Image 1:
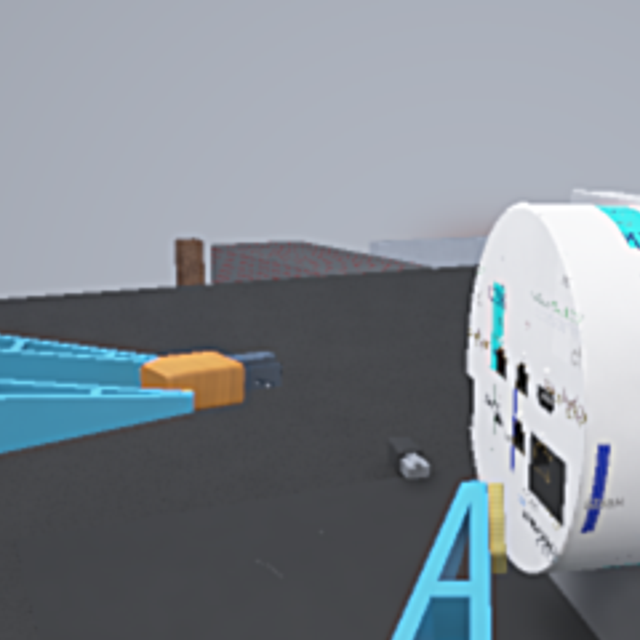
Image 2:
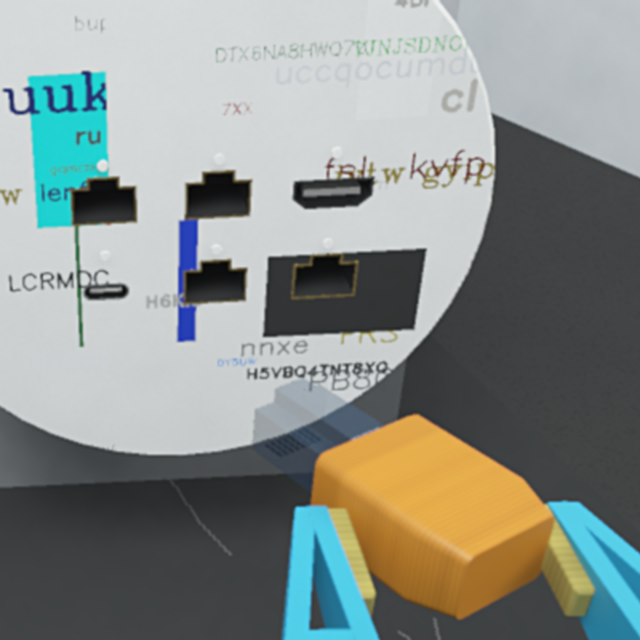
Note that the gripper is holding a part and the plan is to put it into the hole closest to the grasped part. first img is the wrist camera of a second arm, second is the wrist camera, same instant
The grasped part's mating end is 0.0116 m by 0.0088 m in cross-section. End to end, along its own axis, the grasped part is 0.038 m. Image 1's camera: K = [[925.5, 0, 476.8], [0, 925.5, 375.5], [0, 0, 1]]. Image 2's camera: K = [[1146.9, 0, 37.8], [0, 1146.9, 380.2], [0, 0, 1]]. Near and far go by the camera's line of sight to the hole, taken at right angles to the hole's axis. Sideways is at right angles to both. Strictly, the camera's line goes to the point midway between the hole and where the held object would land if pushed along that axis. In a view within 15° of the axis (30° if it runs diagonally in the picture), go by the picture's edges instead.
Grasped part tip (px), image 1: x=271, y=370
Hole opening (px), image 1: x=521, y=381
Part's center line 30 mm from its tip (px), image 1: x=180, y=383
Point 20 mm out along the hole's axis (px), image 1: x=462, y=383
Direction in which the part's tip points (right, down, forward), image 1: [0.69, -0.12, 0.71]
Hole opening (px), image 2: x=218, y=199
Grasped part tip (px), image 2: x=284, y=415
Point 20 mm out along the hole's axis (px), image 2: x=232, y=247
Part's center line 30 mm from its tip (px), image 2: x=451, y=530
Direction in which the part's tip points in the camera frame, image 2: [-0.51, -0.44, 0.74]
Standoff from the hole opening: 79.9 mm
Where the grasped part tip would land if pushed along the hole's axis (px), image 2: x=210, y=174
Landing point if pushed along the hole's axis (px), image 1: x=521, y=363

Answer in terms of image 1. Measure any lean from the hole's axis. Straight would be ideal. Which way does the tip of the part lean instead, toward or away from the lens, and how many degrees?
Away from the lens, 30°

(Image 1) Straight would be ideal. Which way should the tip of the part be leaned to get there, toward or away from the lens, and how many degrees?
Toward the lens, 30°

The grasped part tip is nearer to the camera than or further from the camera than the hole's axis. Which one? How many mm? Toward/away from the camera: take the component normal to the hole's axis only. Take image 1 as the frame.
Further, 0.3 mm

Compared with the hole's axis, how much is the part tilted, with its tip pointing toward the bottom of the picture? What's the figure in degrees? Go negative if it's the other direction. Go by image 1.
-6

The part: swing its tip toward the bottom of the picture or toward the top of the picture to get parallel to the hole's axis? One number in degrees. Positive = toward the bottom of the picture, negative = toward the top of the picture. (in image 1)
6
